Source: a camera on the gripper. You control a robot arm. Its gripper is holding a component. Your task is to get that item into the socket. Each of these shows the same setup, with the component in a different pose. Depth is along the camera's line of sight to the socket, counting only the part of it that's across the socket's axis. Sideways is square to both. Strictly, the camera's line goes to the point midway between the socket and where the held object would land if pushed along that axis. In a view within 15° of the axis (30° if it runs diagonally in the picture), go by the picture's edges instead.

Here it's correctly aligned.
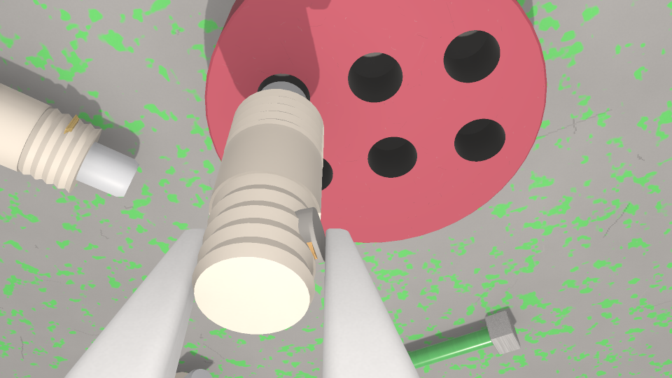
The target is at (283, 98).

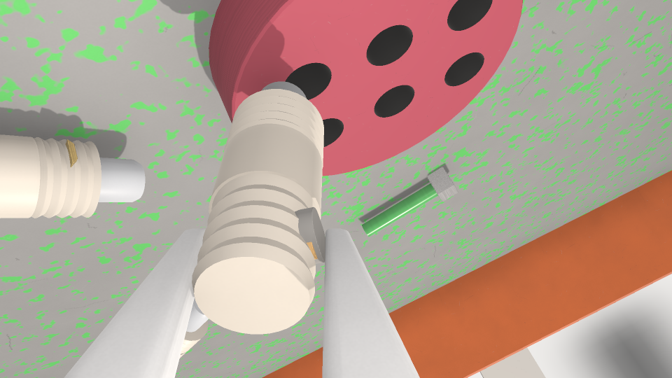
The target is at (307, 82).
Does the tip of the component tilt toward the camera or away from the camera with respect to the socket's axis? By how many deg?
Away, 28 degrees
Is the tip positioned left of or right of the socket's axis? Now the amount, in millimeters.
Left, 12.1 mm
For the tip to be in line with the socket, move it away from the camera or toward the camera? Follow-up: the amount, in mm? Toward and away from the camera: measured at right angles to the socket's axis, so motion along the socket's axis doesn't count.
Away, 4.3 mm

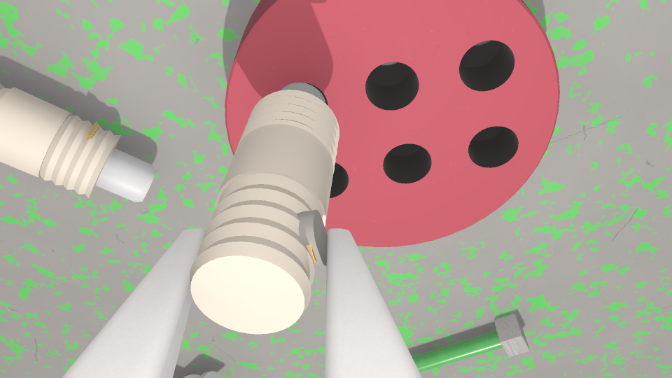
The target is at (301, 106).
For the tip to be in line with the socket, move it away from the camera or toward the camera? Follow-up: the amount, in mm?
Away, 4.5 mm

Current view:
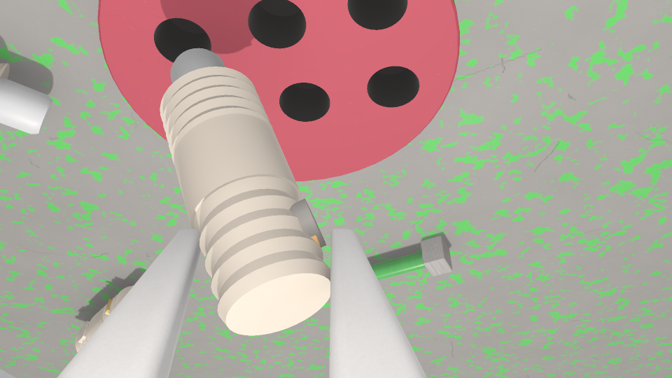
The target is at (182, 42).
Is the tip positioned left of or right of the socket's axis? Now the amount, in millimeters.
Right, 7.1 mm

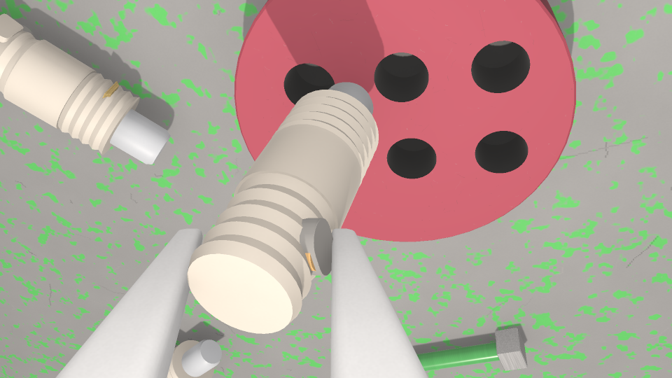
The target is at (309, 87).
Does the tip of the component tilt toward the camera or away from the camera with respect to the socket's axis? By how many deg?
Toward, 3 degrees
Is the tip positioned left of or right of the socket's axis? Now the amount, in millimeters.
Right, 17.3 mm
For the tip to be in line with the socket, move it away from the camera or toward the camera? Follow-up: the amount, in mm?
Away, 5.1 mm

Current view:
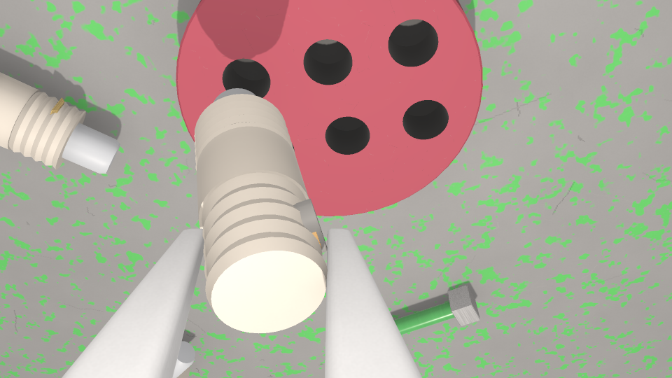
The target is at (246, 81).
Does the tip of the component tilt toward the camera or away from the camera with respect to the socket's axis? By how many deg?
Away, 6 degrees
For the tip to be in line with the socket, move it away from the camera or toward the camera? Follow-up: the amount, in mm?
Away, 3.7 mm

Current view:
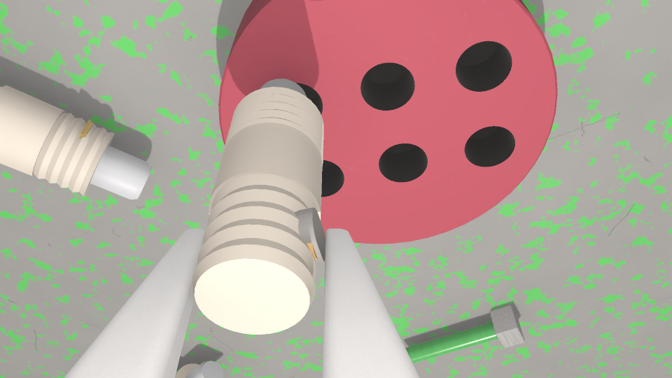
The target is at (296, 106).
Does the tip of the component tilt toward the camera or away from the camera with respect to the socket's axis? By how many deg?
Away, 1 degree
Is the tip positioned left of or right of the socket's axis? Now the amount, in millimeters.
Left, 5.9 mm
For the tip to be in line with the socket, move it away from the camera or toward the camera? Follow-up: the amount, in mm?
Away, 4.2 mm

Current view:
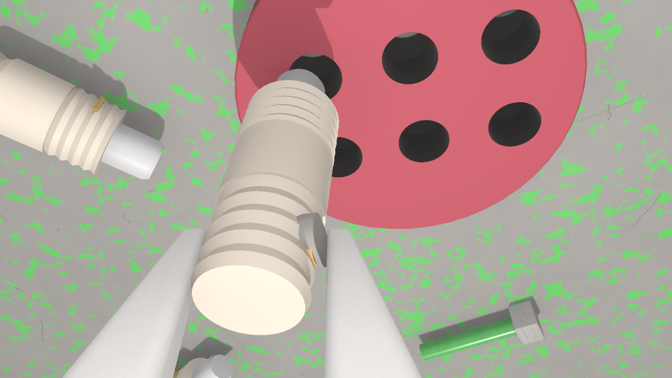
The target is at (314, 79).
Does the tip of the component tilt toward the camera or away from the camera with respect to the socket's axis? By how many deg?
Toward, 4 degrees
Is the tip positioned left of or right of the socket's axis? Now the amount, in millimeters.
Left, 5.0 mm
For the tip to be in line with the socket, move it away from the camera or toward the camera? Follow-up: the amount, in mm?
Toward, 3.2 mm
